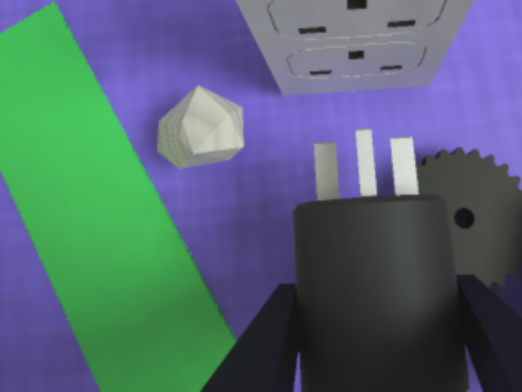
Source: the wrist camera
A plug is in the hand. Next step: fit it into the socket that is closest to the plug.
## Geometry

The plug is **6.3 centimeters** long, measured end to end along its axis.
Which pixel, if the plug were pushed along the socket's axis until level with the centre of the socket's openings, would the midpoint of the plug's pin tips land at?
(356, 56)
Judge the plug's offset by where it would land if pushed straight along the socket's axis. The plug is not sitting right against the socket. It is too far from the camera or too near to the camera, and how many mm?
Too near to the camera, by 6 mm.
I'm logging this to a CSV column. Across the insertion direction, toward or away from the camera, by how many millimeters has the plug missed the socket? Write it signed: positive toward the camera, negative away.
6
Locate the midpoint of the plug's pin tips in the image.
(362, 135)
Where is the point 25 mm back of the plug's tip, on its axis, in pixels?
(371, 230)
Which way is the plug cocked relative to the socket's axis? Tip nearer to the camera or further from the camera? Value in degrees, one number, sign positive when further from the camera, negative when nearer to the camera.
0
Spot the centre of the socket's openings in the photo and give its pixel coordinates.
(355, 62)
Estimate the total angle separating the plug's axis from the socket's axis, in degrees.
0°
